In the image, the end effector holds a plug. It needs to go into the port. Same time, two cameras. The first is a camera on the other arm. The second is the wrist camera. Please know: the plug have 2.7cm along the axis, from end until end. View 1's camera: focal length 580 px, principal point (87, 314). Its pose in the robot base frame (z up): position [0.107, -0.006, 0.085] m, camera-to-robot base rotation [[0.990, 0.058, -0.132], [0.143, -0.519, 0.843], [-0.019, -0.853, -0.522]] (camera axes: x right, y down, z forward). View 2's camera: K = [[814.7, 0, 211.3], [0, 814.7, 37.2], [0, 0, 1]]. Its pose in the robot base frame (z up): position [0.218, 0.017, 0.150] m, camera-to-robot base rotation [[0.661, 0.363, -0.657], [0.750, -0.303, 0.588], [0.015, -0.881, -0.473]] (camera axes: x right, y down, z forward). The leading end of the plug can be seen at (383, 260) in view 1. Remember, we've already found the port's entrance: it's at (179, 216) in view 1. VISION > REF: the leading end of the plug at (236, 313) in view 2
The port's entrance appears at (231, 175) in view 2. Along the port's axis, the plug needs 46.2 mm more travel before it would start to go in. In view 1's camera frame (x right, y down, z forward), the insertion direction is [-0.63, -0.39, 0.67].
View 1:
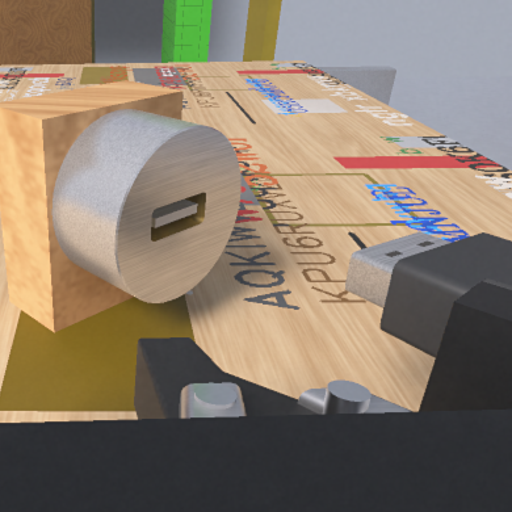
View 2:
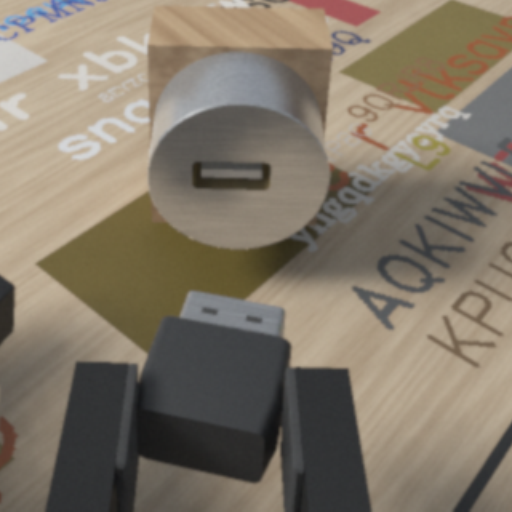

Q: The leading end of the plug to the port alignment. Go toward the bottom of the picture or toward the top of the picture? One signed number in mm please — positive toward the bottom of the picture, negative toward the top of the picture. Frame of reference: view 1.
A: 5.3
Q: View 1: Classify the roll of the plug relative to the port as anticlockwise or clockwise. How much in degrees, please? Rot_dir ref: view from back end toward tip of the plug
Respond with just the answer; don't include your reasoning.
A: 0°
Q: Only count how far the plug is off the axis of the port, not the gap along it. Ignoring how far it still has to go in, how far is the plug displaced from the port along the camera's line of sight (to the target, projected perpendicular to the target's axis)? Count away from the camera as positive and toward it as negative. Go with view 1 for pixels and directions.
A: -2.1 mm
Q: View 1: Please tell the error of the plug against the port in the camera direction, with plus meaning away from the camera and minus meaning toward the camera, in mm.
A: -2.1 mm
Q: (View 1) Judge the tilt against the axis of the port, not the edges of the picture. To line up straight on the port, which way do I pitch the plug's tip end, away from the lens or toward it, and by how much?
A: Toward the lens, 12°
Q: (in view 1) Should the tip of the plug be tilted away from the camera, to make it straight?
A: No
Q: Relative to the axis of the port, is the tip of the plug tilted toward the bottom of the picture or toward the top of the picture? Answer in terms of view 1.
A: up
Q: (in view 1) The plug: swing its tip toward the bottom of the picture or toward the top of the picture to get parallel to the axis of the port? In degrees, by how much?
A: 3° down
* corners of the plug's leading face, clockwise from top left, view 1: (350, 251), (422, 230), (412, 268), (342, 291)
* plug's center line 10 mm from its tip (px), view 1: (437, 282)
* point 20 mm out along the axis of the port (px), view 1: (251, 243)
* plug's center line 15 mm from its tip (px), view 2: (217, 381)
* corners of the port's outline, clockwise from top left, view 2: (192, 161), (271, 162), (269, 190), (192, 188)
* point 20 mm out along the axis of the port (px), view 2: (231, 235)
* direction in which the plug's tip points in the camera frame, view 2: [0.23, -0.42, 0.88]
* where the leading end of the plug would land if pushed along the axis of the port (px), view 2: (234, 155)
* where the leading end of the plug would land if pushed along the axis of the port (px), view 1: (182, 192)
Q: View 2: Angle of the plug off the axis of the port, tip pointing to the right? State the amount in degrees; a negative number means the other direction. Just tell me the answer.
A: 12
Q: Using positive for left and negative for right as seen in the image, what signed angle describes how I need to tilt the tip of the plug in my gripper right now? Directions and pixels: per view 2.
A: 12°
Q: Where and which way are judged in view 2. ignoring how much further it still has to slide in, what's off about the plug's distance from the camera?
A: it's too close
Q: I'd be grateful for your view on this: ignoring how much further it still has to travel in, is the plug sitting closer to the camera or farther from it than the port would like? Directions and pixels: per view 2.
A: closer
